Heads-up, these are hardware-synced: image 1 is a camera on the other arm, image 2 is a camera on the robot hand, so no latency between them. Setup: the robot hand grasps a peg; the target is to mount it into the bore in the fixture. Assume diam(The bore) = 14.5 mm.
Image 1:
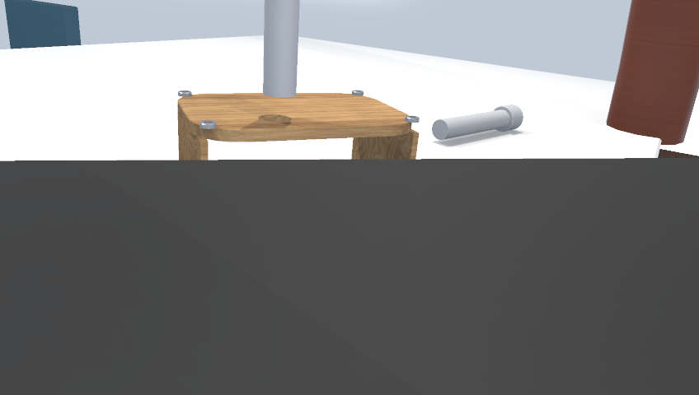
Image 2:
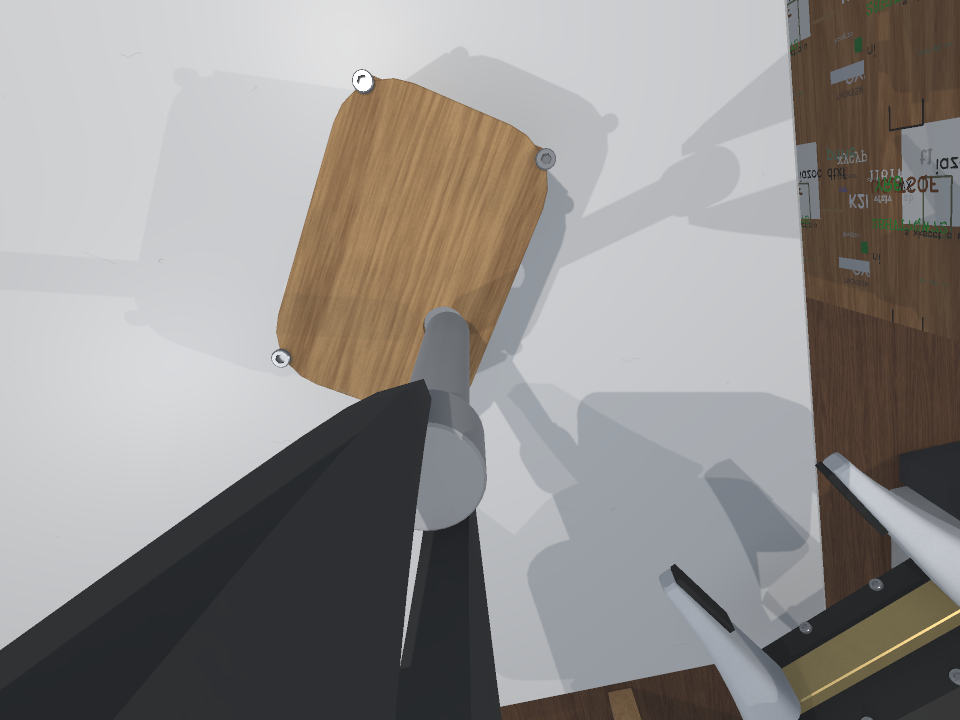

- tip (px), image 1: [279, 93]
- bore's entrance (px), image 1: [274, 118]
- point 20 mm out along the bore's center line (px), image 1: [276, 72]
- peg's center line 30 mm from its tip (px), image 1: [281, 22]
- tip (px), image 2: [447, 332]
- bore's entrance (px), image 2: [443, 327]
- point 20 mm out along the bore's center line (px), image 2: [440, 341]
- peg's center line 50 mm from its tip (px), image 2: [439, 386]
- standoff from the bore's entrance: 11.2 mm
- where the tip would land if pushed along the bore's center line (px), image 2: [449, 325]
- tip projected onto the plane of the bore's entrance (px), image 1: [278, 119]
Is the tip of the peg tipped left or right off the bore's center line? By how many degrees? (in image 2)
0°
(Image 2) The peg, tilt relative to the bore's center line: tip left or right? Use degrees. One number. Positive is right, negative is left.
0
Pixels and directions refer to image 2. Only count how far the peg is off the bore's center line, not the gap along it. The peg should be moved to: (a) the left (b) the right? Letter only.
a
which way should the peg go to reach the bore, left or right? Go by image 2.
left
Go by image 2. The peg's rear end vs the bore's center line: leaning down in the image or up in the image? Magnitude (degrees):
down, 1°
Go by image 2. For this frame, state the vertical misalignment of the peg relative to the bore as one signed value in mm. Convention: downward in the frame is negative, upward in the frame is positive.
+0.7 mm
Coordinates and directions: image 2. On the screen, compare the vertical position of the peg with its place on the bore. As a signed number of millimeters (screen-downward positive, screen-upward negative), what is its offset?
-0.7 mm
